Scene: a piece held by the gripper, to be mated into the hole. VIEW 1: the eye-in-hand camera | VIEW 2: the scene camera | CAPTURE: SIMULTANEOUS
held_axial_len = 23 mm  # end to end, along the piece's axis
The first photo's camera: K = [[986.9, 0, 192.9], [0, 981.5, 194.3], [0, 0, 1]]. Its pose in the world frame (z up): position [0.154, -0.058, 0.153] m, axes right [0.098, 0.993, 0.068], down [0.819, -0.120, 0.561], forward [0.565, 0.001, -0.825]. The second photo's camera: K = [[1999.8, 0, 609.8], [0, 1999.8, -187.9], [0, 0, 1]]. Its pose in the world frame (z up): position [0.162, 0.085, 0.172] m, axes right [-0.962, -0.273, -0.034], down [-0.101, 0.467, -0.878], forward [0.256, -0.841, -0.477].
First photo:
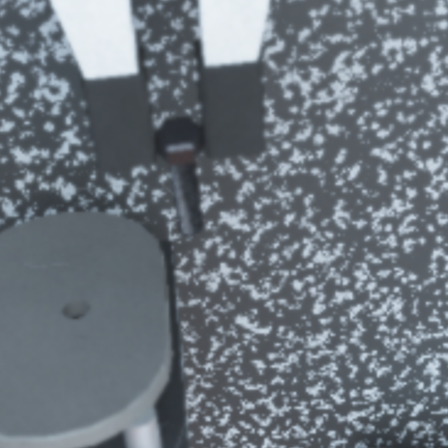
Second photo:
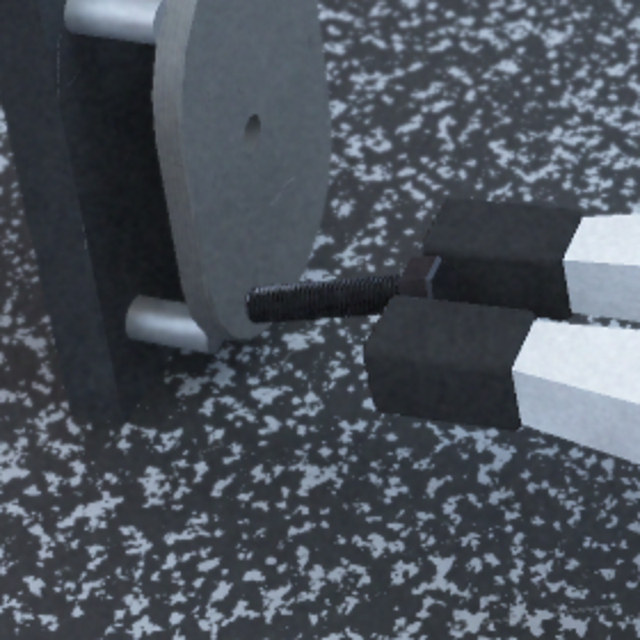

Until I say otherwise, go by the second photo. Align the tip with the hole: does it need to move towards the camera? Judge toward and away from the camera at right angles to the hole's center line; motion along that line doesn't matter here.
No
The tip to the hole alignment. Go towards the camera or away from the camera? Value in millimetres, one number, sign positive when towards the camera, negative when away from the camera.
-10.0
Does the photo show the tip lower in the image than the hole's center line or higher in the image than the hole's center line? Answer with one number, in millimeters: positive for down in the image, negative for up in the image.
18.0
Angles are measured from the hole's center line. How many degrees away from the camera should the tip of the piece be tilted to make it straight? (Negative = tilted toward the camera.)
-11.2°
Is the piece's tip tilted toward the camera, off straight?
No.
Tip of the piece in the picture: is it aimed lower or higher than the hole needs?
lower
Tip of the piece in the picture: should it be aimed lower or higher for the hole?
higher
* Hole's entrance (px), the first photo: (76, 309)
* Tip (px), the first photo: (191, 228)
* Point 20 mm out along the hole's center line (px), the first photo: (53, 207)
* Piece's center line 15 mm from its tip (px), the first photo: (182, 167)
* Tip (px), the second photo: (254, 304)
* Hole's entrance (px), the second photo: (251, 133)
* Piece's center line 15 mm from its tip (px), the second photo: (377, 295)
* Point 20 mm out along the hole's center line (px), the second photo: (416, 159)
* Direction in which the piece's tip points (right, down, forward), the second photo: [-0.91, 0.16, 0.38]
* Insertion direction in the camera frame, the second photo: [-0.96, -0.10, 0.26]
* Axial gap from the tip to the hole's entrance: 8.5 mm
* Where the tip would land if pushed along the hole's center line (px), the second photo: (181, 291)
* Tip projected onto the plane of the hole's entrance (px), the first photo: (196, 269)
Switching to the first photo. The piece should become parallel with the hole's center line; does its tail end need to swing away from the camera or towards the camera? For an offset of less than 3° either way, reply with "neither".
Away
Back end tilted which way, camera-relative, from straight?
Toward the camera.
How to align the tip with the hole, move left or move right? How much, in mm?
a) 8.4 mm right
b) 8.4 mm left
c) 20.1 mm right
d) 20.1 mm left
d
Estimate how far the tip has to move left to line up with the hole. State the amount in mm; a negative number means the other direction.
20.1
